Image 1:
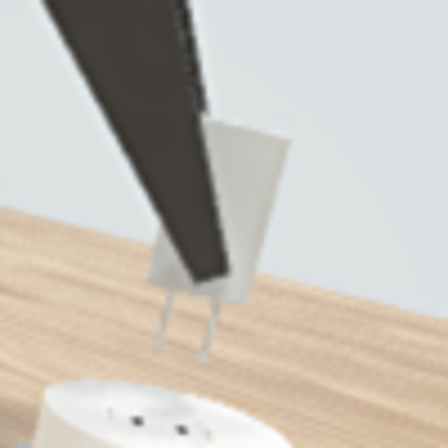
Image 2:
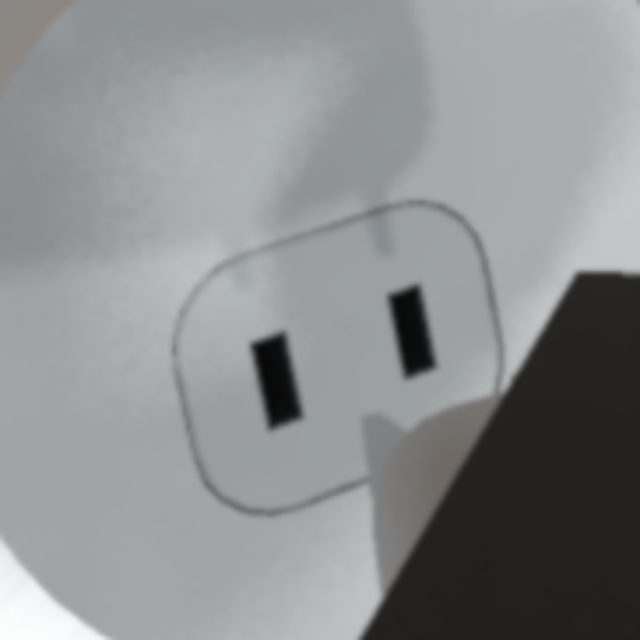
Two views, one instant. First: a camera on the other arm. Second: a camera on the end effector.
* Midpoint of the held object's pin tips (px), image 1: [179, 356]
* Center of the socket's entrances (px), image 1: [159, 425]
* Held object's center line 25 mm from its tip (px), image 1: [202, 267]
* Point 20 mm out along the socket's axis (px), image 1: [176, 356]
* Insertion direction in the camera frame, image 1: [-0.21, 0.94, 0.27]
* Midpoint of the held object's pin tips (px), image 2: [447, 431]
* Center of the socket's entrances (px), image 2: [345, 355]
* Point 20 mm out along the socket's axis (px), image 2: [437, 421]
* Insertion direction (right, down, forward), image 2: [-0.49, -0.06, 0.87]
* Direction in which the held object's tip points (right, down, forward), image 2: [-0.49, -0.02, 0.87]
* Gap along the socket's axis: 20.4 mm
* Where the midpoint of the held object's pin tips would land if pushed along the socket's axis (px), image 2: [353, 363]
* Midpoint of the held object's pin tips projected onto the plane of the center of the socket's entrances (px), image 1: [161, 426]

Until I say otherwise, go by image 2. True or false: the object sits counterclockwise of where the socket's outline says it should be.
False.

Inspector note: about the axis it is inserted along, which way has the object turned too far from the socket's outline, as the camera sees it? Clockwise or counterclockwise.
clockwise

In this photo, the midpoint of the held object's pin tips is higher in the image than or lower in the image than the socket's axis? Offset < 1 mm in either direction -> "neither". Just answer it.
neither

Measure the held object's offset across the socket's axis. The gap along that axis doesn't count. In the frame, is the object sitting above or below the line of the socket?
Below

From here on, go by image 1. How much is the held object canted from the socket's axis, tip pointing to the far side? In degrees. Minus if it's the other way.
-2
